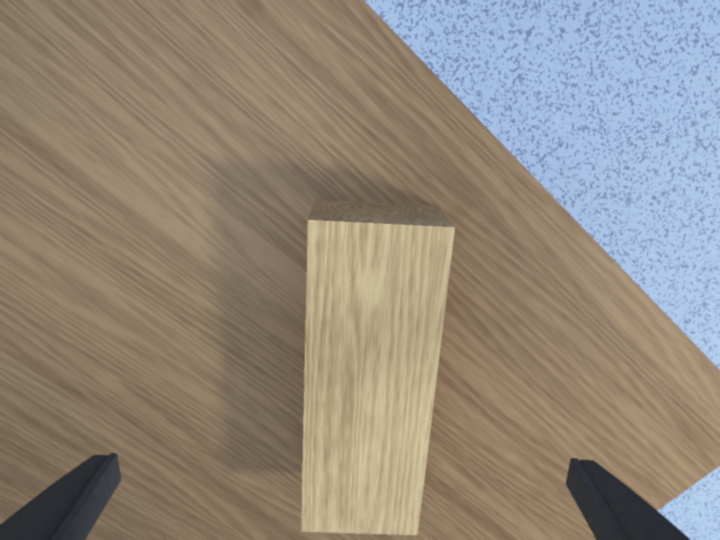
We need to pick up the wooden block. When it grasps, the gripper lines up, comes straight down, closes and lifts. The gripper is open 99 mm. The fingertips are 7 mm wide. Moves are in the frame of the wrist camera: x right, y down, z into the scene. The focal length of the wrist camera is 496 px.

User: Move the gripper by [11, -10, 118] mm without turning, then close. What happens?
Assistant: The fingers miss it, and close on air.

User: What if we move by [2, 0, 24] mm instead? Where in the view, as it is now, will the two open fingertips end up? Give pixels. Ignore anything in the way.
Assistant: [169, 430] and [536, 434]

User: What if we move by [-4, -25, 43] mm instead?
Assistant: [175, 328] and [496, 333]

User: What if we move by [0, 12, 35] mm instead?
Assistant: [178, 459] and [517, 462]

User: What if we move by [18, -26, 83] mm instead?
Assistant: [269, 314] and [523, 318]
